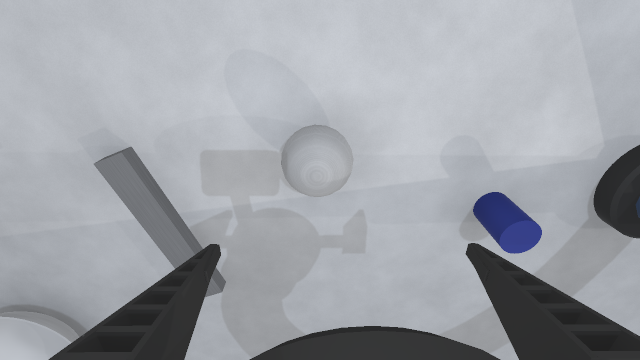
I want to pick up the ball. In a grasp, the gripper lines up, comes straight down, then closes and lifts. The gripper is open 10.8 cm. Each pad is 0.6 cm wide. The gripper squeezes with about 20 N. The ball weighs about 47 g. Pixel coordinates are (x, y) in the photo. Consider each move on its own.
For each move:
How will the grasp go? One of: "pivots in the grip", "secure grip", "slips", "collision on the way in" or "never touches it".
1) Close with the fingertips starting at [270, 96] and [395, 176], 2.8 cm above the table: slips
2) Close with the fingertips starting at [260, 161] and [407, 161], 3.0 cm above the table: secure grip
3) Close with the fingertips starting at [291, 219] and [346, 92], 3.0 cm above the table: secure grip
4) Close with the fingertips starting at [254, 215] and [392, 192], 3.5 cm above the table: never touches it
